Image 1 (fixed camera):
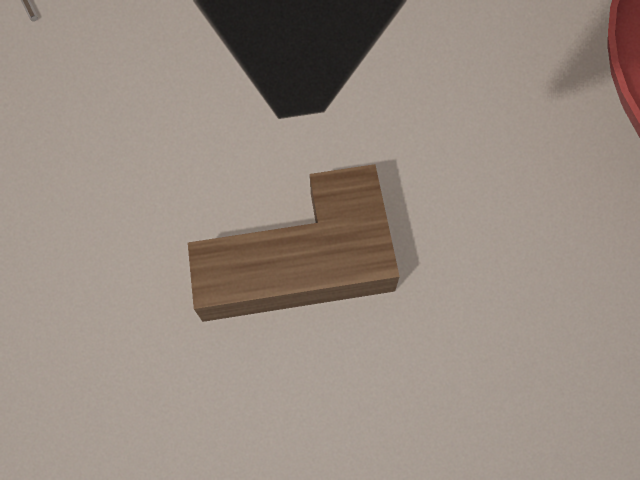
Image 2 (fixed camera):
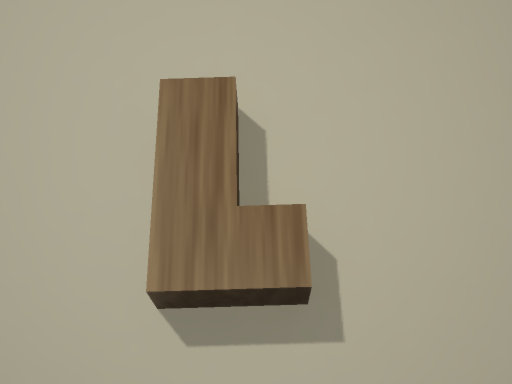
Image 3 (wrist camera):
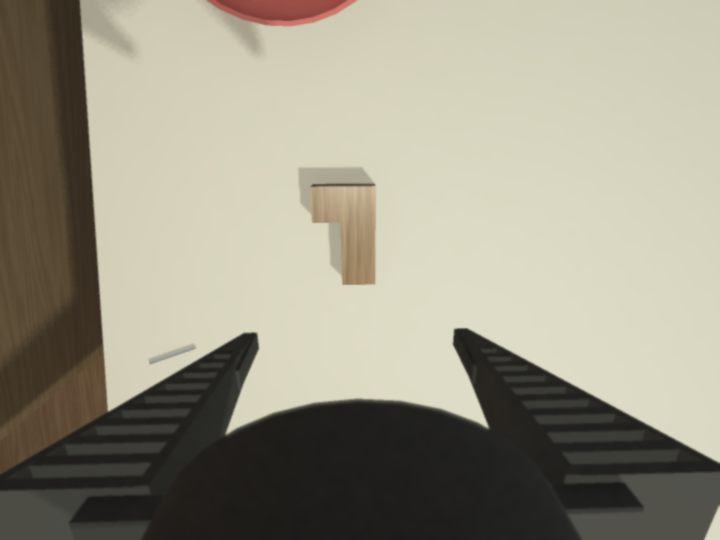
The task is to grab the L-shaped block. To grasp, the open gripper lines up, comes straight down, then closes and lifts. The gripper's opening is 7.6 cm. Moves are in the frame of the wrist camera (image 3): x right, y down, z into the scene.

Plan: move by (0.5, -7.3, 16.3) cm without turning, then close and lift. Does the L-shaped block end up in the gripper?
No
